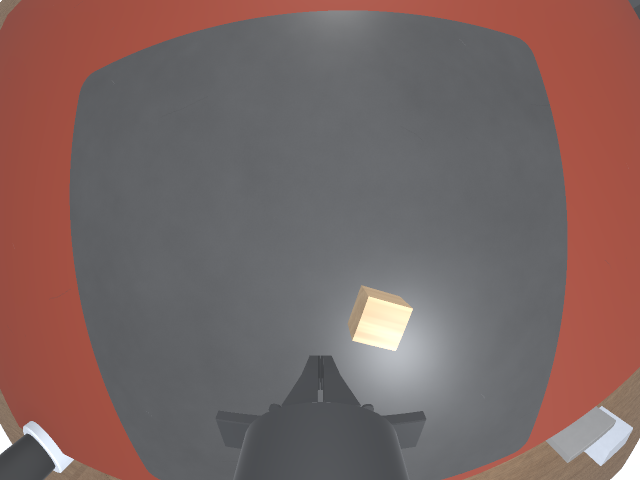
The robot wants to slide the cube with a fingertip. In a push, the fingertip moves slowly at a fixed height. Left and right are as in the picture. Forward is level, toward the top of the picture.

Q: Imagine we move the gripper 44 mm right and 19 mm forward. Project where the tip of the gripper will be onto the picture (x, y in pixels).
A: (397, 329)

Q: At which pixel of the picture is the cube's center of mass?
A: (378, 317)

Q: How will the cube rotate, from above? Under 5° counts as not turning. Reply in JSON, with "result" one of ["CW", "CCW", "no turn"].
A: {"result": "CCW"}
